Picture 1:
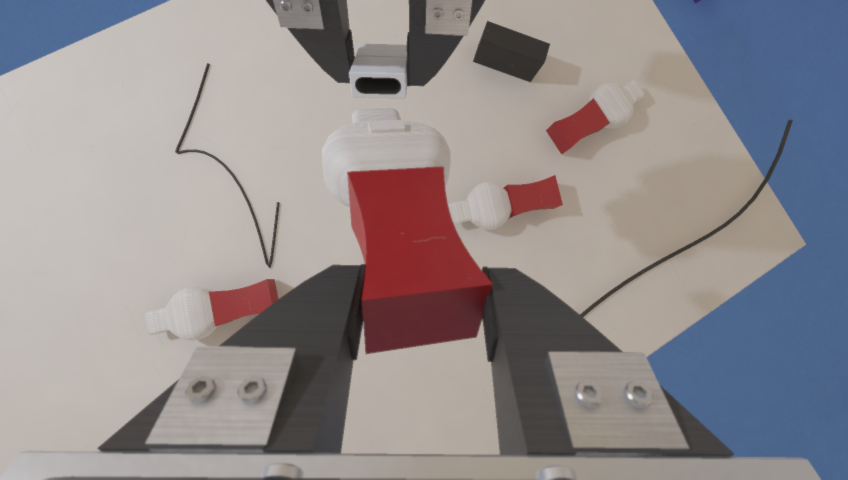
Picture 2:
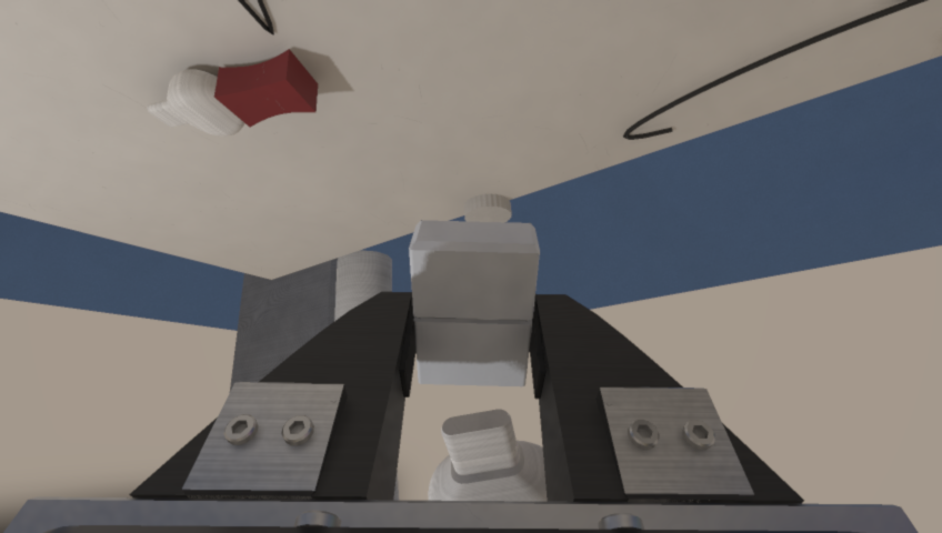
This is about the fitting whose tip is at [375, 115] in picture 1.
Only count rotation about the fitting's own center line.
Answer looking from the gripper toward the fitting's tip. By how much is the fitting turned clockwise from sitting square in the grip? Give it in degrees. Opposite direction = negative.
3
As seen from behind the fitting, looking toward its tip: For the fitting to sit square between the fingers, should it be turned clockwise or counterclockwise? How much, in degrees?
Counterclockwise, 3°
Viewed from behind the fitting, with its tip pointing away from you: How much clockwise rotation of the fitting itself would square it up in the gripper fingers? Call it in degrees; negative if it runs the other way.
-3
